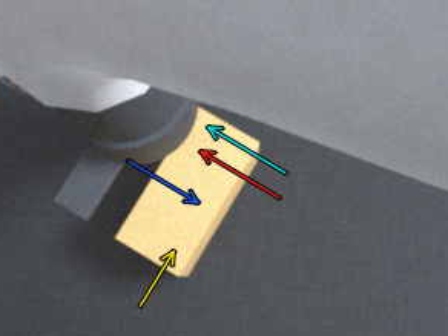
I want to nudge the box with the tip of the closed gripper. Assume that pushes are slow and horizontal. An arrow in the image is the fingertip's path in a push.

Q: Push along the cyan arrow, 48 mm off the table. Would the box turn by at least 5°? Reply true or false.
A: true

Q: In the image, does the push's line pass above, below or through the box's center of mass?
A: Above it

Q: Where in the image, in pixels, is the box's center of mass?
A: (192, 196)

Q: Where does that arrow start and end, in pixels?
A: From (285, 173) to (208, 127)
